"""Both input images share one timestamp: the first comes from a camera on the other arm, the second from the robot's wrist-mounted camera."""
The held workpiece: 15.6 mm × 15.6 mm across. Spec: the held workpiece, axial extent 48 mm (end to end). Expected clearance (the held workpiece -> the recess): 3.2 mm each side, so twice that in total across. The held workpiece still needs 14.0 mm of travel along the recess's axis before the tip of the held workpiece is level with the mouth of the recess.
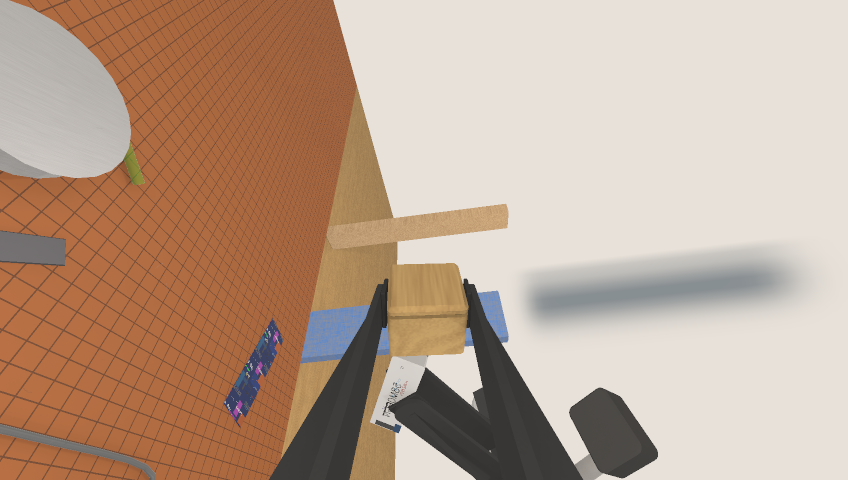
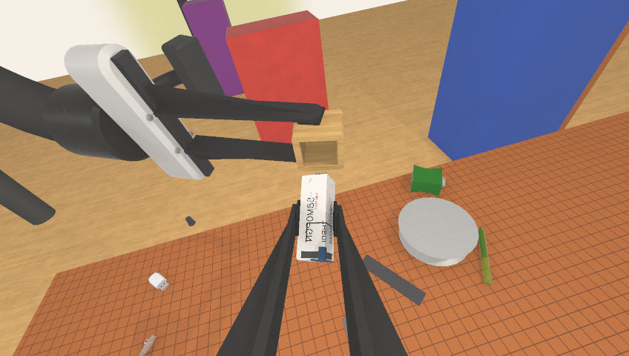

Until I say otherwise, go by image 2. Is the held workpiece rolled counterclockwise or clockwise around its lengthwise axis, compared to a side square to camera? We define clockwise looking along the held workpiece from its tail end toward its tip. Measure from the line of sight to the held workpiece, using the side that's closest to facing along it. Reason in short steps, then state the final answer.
Across its tip, its midline runs from (308, 179) to (330, 177)
Square to the camera, that would run from (307, 177) to (330, 178)
So it's rolled about 21° counterclockwise
Answer: Counterclockwise
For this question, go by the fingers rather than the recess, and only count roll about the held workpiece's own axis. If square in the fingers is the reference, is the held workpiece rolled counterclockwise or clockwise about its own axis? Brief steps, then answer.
Across its tip, its midline runs from (308, 179) to (330, 177)
Square in the fingers, that would run from (307, 177) to (330, 178)
So it's rolled about 21° counterclockwise
Answer: Counterclockwise
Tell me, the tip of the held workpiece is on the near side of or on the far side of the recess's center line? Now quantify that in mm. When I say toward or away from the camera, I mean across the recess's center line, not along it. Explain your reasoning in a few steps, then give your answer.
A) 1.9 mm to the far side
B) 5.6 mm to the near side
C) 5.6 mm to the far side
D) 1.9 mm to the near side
Image 2: tip at (319, 178), recess at (319, 154)
Image 1: tip at (412, 350), recess at (425, 327)
Let g be the gap along the axis, d the offset away from image 2's camera, and s the offset to the right in image 2
s ≈ 0.2 mm
In image 2 it looks 14.1 mm out along the axis: 0.74 g + 0.67 d = 14.1
In image 1 it looks -5.6 mm across the axis (right is positive): -0.99 d - 0.17 s = -5.6
Solving: g = 14.0 mm, d = 5.6 mm
Answer: C
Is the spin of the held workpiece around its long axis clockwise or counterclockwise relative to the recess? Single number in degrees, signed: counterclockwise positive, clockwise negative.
15
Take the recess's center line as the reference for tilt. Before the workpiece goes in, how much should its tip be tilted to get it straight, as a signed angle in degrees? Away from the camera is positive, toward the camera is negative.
+16°
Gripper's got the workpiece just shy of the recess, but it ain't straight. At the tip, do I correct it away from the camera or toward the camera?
Away
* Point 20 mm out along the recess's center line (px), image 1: (424, 358)
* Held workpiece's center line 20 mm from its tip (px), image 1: (401, 379)
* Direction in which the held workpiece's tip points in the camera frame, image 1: [0.28, -0.85, -0.44]
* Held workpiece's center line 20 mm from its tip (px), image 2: (317, 210)
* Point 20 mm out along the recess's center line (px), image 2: (318, 180)
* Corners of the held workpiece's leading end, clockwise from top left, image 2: (303, 175), (326, 172), (333, 181), (312, 182)
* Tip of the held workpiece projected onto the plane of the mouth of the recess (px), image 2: (319, 160)
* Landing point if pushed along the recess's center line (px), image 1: (412, 328)
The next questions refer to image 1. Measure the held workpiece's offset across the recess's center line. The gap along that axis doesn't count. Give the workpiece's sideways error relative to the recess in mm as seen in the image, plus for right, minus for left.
-5.6 mm
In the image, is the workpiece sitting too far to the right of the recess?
No
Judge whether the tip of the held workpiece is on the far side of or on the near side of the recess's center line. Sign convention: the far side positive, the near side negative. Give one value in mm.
-0.6
